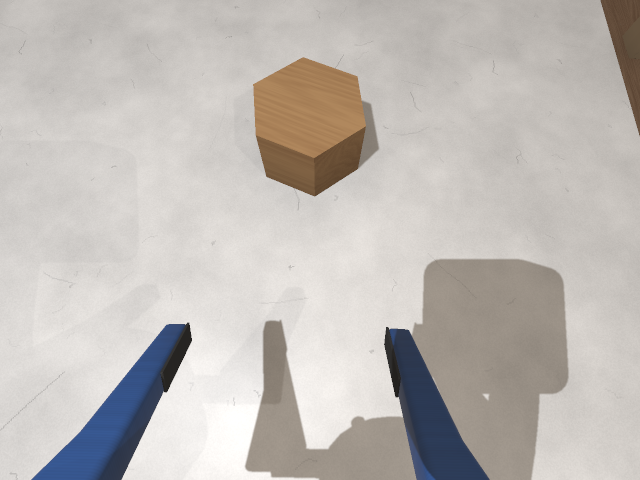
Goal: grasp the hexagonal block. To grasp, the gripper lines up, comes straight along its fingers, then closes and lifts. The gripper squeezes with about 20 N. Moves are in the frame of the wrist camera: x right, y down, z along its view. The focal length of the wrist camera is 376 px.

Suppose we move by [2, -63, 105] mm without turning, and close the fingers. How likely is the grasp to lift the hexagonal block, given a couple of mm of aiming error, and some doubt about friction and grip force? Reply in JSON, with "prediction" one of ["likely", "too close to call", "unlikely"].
{"prediction": "unlikely"}

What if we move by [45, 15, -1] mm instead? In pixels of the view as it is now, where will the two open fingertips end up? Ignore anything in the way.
[331, 379] and [527, 383]

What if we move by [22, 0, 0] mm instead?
[259, 331] and [453, 335]

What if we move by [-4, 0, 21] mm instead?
[198, 317] and [364, 321]
